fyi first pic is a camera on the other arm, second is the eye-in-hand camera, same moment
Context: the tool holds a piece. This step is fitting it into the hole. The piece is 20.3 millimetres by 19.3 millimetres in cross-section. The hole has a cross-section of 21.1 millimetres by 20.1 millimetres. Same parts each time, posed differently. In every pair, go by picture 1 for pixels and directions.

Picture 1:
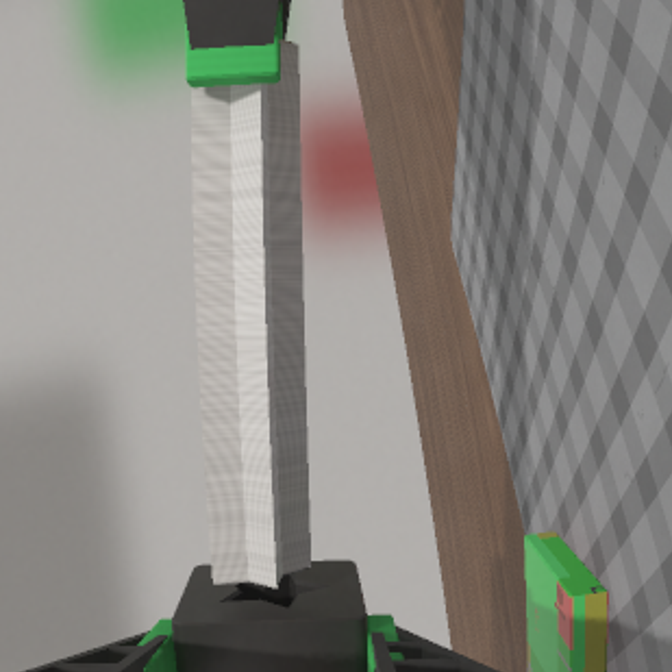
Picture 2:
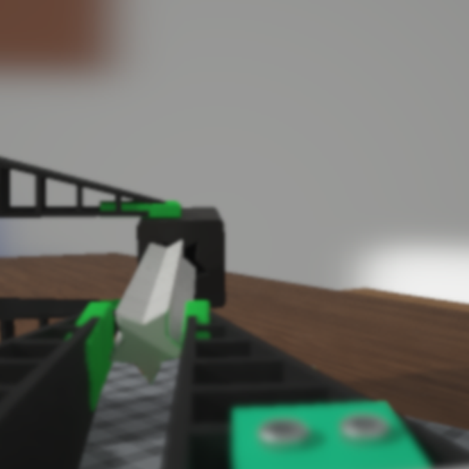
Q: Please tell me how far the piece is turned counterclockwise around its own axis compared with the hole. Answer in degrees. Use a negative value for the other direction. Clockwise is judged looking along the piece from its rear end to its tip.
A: 5
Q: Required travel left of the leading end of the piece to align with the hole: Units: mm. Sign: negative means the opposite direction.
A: -2.6
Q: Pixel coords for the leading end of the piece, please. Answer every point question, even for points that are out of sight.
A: (257, 572)
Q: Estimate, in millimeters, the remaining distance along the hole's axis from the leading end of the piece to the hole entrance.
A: 5.1 mm

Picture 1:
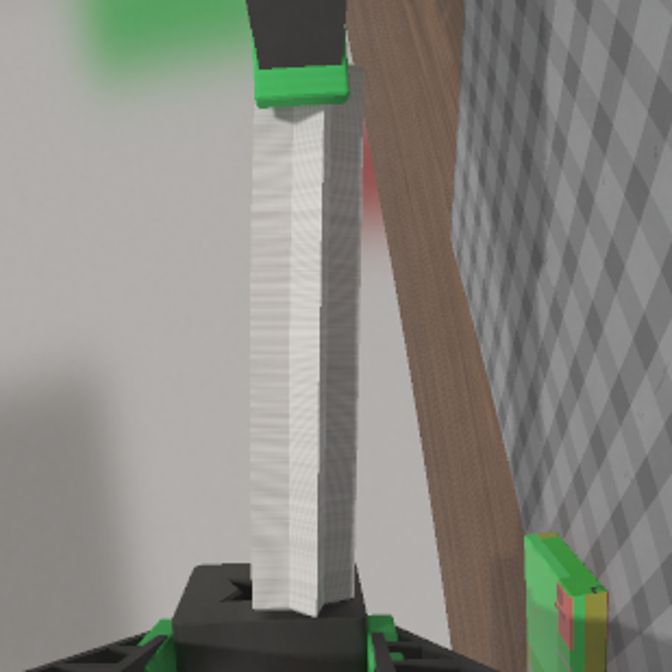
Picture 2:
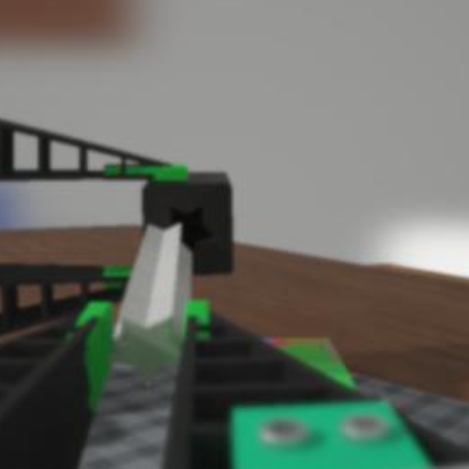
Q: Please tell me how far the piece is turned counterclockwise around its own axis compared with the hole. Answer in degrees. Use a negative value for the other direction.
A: 0
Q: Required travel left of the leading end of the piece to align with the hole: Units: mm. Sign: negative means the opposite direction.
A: 5.3
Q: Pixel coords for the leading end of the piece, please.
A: (298, 600)
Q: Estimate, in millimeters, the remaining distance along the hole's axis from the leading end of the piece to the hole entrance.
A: 0.5 mm

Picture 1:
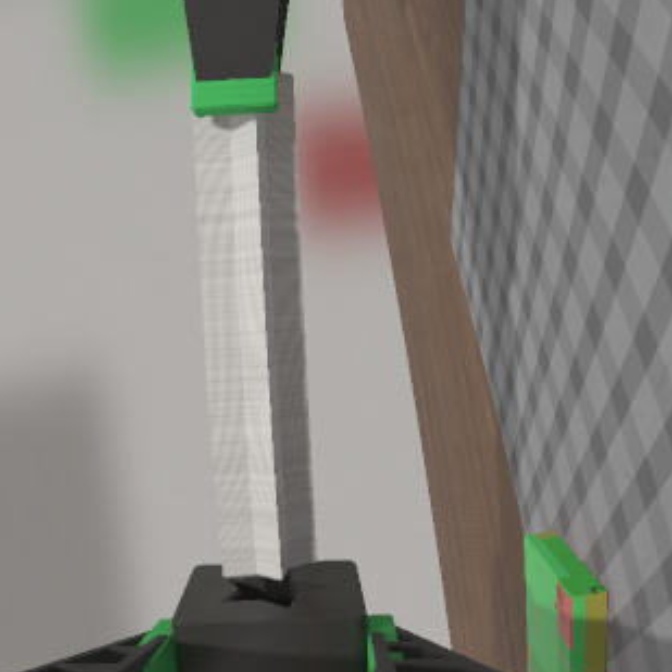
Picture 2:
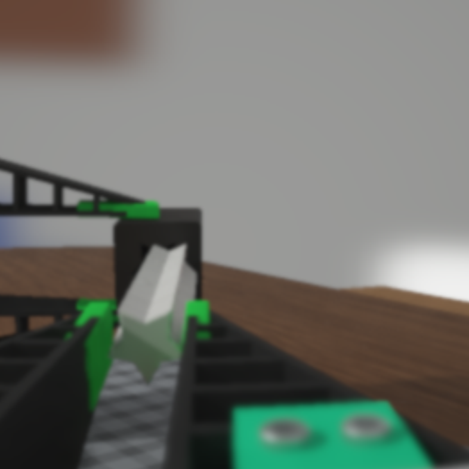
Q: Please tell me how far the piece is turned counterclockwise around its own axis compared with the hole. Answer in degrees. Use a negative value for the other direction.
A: 1
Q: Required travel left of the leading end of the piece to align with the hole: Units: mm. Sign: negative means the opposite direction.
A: -0.8
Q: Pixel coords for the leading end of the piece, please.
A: (266, 567)
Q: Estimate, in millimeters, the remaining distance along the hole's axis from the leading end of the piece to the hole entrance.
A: 2.8 mm

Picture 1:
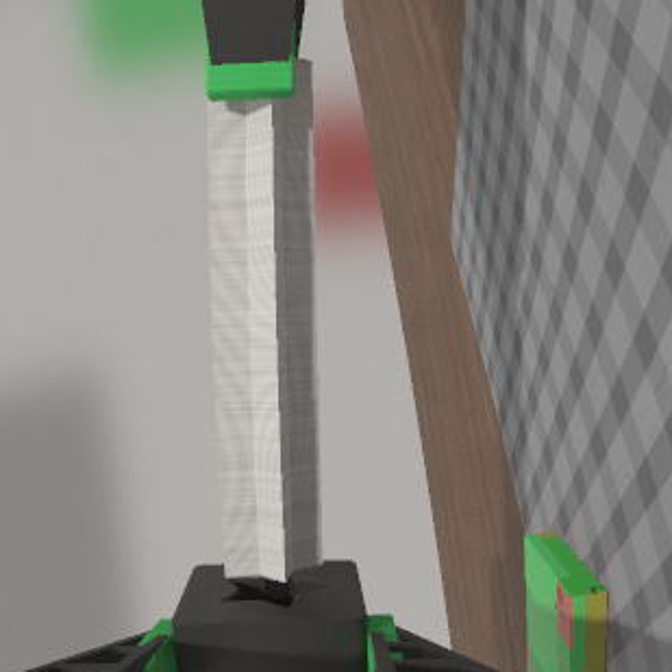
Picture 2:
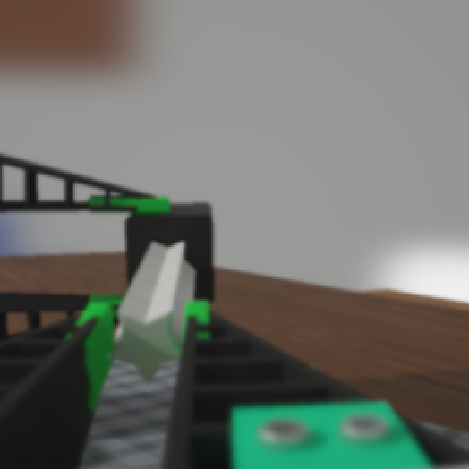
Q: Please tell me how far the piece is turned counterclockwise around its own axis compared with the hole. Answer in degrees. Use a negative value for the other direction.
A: 0
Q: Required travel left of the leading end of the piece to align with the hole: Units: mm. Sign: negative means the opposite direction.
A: 0.0
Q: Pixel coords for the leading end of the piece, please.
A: (270, 568)
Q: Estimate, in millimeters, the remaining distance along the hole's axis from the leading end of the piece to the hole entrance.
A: 4.3 mm
